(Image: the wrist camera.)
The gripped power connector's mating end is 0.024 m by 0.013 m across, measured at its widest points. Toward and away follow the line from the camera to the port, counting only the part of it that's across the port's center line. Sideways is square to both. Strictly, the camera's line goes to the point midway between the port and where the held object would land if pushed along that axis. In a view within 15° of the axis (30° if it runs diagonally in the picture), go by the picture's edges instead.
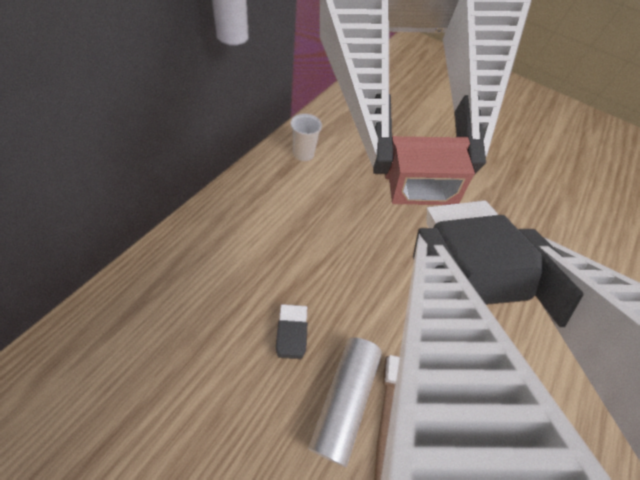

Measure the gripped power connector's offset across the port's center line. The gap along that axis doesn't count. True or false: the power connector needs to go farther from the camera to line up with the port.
False
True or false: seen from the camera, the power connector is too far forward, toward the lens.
False
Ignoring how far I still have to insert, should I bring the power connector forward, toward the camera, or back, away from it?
I should bring it forward.
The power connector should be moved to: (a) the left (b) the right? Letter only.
a
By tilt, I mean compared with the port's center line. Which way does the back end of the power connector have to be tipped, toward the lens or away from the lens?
Away from the lens
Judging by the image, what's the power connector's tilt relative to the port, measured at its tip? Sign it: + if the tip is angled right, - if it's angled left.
-10.0°
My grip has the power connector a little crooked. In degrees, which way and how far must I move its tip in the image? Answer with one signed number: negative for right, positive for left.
-10.0°
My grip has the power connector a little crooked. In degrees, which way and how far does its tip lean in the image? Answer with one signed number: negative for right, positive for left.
10.0°
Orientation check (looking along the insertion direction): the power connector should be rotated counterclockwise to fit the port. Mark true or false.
False
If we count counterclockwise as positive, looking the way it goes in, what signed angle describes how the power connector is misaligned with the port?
8.1°
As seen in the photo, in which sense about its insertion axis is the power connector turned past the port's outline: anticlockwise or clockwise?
anticlockwise
